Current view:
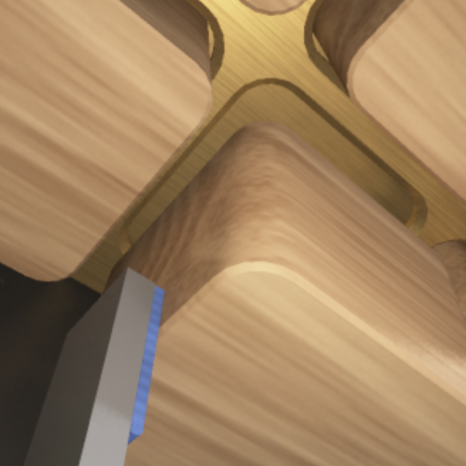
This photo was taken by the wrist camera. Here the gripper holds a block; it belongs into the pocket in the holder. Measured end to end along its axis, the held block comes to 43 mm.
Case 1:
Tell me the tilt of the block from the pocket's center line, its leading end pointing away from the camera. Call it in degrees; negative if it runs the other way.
1
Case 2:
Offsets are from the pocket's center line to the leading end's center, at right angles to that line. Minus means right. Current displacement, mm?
2 mm
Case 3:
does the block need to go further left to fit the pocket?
no
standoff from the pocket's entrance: 22 mm
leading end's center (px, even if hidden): (272, 275)
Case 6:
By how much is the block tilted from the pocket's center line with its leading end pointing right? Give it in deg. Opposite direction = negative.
6
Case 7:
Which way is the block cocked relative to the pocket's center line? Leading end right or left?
right
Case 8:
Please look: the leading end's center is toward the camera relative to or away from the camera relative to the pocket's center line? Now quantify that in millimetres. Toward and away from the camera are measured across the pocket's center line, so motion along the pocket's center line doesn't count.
toward, 4 mm
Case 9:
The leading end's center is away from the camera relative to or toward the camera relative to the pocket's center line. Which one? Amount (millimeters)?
toward, 4 mm
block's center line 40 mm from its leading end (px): (270, 434)
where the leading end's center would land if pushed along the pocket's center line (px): (263, 219)
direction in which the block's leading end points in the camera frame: [0.05, -0.59, 0.80]
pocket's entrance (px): (273, 230)
